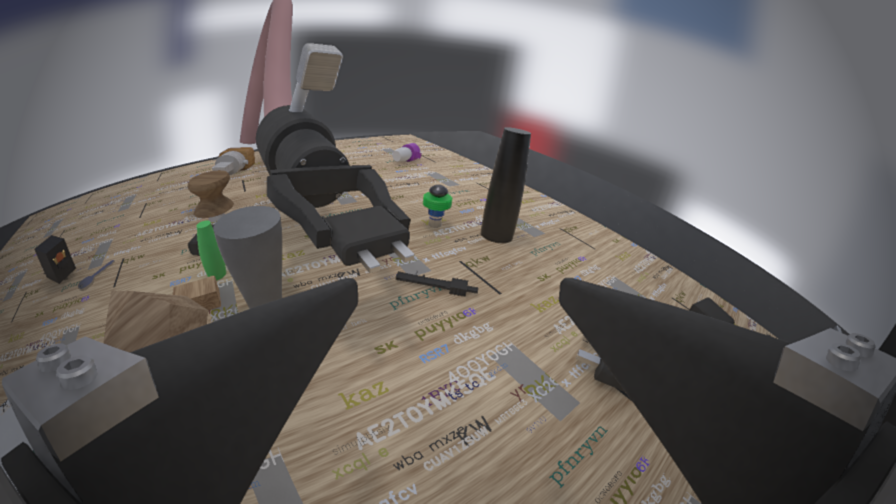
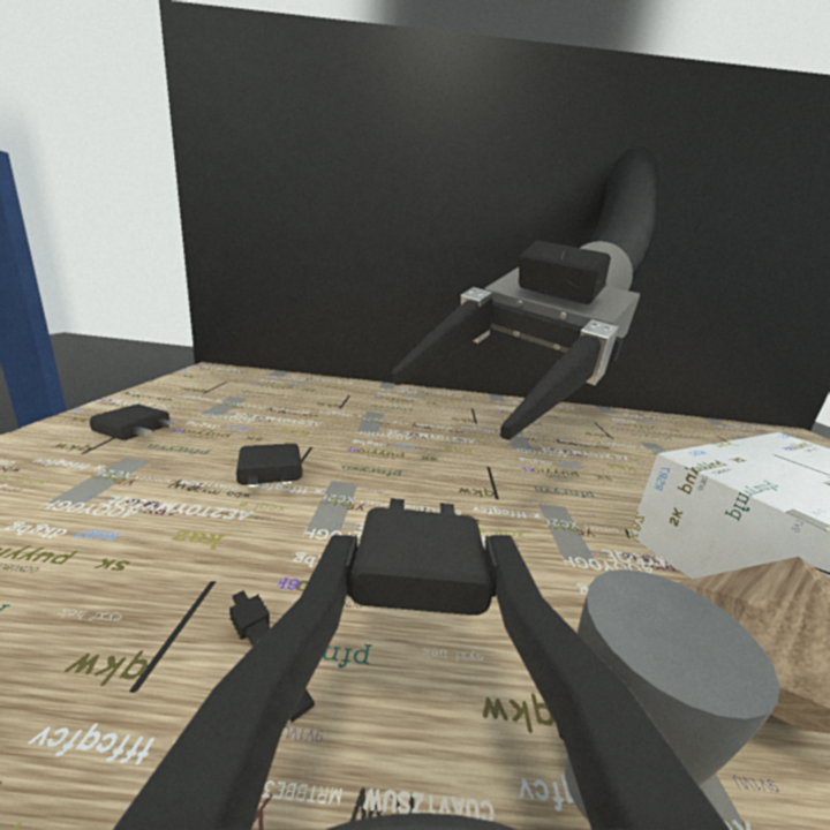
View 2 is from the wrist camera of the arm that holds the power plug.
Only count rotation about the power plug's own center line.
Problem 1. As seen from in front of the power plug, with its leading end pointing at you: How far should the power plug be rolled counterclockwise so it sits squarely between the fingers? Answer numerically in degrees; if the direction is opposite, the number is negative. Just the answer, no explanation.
-6
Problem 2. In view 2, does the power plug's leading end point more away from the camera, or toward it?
away
